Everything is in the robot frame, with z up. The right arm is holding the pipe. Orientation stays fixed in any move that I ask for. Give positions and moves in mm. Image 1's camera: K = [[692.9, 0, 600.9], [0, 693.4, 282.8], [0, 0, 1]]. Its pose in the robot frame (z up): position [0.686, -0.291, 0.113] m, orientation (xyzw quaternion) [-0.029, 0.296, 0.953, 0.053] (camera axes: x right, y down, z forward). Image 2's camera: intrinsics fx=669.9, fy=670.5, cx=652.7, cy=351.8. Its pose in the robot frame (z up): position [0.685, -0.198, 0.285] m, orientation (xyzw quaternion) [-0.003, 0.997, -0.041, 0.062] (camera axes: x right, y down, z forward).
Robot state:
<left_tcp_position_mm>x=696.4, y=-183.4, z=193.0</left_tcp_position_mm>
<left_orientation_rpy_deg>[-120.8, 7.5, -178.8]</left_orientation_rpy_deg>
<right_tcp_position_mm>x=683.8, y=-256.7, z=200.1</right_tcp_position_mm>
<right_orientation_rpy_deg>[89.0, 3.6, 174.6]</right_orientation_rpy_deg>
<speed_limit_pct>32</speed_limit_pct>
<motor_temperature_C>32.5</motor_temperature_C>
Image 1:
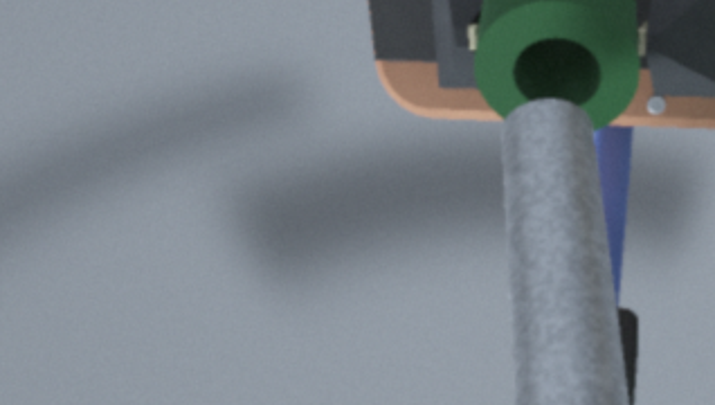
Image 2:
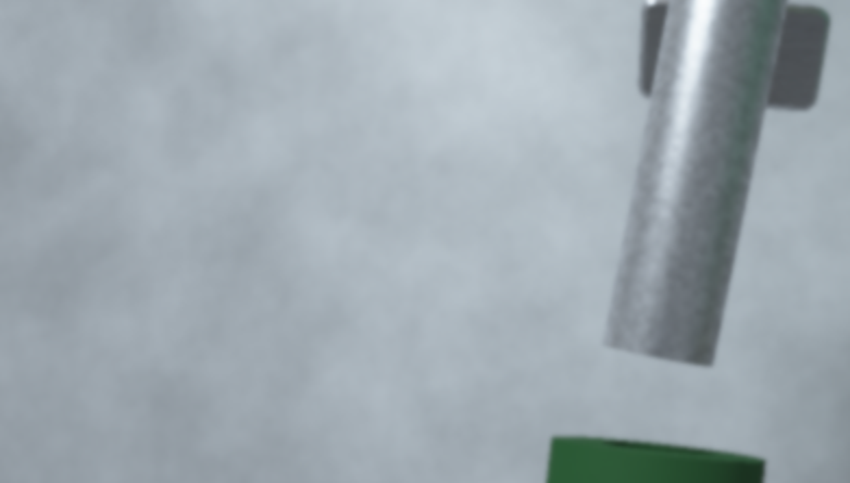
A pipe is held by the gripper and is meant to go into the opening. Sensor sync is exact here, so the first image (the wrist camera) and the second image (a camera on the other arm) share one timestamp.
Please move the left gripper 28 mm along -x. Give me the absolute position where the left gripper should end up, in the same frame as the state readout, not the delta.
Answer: x=668.4, y=-183.4, z=193.0

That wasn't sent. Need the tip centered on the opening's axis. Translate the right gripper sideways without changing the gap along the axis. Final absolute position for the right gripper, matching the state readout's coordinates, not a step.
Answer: x=682.5, y=-256.6, z=198.4
